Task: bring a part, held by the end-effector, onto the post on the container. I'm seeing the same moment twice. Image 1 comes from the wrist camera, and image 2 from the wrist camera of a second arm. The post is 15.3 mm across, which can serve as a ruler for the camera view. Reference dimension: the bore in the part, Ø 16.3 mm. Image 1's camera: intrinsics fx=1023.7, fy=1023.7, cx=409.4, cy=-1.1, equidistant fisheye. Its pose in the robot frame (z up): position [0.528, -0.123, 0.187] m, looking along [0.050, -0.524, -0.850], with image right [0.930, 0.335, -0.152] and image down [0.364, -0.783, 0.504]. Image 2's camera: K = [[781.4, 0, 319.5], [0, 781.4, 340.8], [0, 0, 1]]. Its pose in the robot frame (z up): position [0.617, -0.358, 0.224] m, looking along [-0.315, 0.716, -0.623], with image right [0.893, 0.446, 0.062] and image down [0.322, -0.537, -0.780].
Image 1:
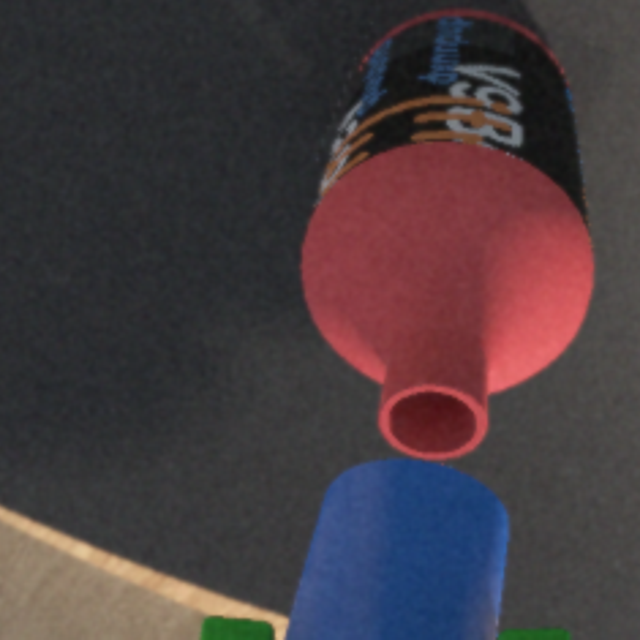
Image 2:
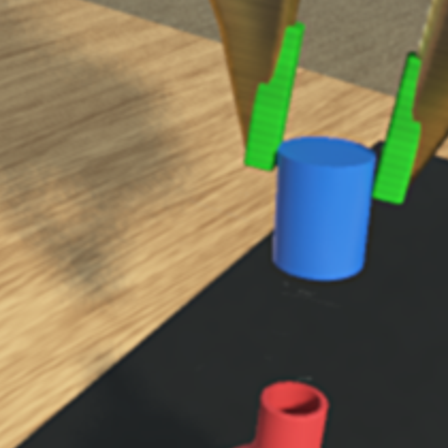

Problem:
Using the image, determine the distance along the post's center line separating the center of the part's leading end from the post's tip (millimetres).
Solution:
29 mm

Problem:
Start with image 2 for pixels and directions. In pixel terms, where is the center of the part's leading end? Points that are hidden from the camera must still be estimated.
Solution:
[317, 260]

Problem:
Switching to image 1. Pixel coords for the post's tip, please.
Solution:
[432, 423]

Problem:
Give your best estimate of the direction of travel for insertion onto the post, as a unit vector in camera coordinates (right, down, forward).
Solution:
[0.08, -0.35, 0.93]

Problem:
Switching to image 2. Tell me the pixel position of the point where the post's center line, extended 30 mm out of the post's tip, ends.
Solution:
[313, 281]

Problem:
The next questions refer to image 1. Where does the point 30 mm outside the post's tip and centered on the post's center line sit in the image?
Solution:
[414, 591]

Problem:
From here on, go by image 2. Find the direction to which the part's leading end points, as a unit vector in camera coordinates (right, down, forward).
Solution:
[-0.08, 0.86, 0.51]

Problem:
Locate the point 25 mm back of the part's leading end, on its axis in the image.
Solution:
[326, 152]

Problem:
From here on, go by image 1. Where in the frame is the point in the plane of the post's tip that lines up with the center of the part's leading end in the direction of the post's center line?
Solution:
[433, 352]

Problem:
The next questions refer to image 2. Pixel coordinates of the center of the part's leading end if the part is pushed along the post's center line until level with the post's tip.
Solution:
[300, 370]

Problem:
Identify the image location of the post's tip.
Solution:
[294, 399]

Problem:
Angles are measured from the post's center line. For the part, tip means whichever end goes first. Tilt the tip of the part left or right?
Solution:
Left

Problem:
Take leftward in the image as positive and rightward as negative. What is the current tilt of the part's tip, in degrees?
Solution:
-4°

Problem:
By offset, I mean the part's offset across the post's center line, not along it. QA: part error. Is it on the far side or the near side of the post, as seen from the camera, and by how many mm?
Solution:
Far side, 13 mm

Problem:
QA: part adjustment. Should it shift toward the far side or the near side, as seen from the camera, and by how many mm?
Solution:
Near side, 13 mm

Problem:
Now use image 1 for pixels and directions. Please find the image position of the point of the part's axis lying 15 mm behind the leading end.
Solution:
[393, 626]

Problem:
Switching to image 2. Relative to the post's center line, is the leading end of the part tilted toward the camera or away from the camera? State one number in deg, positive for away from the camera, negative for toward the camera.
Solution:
2

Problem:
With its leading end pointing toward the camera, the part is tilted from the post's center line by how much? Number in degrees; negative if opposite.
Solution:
-2

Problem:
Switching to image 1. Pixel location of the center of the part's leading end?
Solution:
[415, 517]

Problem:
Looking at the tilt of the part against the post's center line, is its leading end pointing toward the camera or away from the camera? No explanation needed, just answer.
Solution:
Toward

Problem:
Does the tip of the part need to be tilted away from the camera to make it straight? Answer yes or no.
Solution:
yes
